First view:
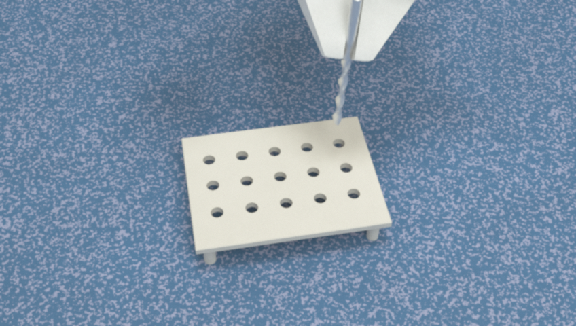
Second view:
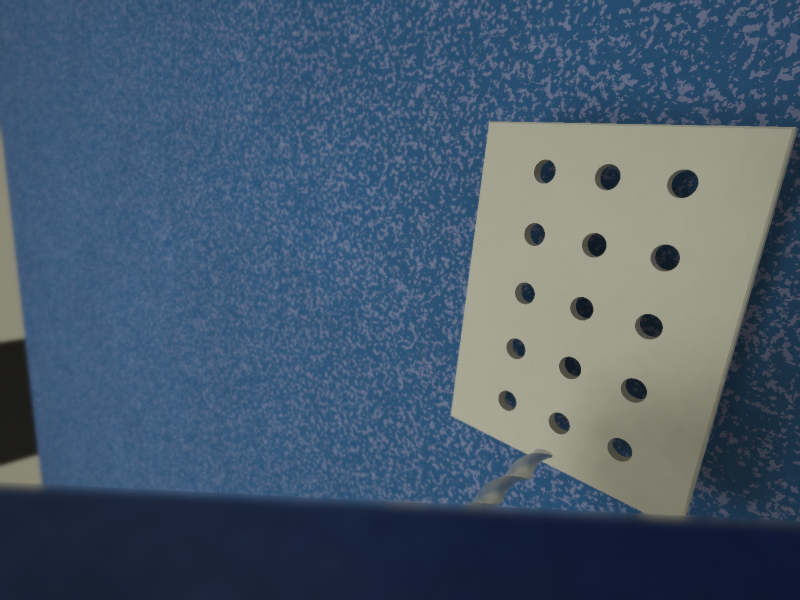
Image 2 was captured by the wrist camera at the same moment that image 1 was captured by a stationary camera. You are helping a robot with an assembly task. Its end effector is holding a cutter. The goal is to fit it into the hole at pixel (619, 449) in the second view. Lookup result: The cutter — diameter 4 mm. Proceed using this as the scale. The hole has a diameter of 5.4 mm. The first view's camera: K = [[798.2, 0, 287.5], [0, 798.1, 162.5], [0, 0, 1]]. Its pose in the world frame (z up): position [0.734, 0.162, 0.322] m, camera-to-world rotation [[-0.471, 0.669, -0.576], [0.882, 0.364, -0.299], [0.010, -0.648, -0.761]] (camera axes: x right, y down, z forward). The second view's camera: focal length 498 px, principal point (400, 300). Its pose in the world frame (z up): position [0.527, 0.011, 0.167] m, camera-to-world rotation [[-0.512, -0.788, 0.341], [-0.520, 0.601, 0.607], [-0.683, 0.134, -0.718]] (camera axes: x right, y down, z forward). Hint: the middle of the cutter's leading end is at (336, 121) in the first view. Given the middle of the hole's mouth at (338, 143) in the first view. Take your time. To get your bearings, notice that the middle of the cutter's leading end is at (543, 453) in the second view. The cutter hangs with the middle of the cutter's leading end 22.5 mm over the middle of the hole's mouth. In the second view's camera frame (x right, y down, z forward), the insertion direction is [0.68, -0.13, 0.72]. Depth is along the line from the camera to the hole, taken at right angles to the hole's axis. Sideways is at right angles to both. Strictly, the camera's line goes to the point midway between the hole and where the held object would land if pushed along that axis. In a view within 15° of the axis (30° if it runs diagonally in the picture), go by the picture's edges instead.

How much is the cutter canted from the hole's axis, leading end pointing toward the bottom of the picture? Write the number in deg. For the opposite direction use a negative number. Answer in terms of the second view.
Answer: -1
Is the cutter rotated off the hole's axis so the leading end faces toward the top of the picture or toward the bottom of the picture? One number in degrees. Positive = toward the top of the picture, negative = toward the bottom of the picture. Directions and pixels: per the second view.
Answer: 1
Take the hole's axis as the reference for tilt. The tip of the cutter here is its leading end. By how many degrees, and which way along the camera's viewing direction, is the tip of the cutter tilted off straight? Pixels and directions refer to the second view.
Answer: 3° toward the camera
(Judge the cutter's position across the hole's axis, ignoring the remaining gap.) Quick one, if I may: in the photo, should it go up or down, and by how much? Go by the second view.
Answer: Down, 8.8 mm
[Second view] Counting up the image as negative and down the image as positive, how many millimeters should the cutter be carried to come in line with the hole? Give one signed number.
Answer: +8.8 mm
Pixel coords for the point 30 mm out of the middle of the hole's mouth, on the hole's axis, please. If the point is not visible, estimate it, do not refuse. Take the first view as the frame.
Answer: (343, 95)
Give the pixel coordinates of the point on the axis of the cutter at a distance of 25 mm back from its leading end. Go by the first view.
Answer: (343, 78)
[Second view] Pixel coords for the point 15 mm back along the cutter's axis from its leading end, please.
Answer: (501, 487)
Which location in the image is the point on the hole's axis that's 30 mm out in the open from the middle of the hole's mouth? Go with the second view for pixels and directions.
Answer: (558, 508)
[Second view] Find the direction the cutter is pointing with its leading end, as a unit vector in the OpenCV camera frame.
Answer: [0.69, -0.19, 0.69]
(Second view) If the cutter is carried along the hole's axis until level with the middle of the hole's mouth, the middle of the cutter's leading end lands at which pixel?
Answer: (589, 418)
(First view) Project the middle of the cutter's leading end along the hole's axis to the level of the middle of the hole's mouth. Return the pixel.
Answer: (333, 157)
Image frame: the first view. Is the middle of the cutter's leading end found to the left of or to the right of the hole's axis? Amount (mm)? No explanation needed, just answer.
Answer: Left, 2.0 mm
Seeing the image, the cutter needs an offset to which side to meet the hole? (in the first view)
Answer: The right
